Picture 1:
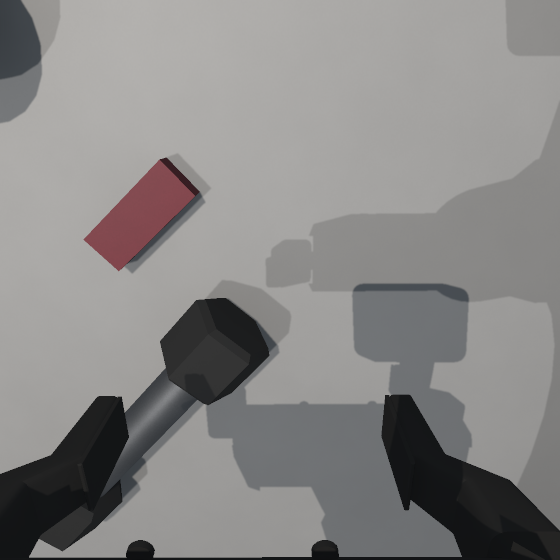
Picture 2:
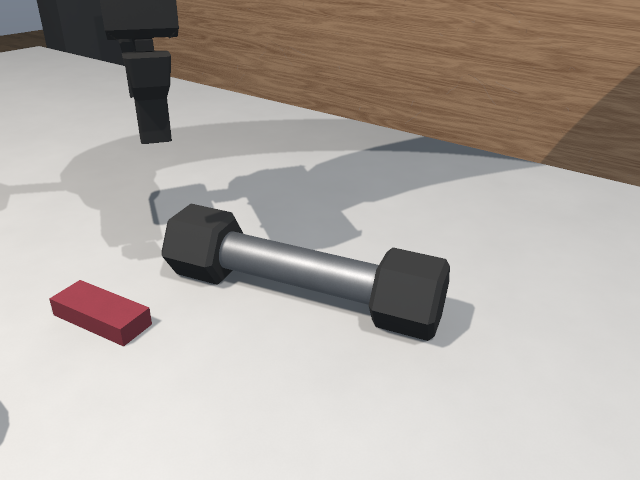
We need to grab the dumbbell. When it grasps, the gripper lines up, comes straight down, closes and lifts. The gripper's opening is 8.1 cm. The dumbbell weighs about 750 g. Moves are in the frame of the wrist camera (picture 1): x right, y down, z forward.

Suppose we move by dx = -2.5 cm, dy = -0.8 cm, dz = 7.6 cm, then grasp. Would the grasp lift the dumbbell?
No

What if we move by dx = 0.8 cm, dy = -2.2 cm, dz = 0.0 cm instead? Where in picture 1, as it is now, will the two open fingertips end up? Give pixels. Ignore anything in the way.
(149, 346) and (407, 344)
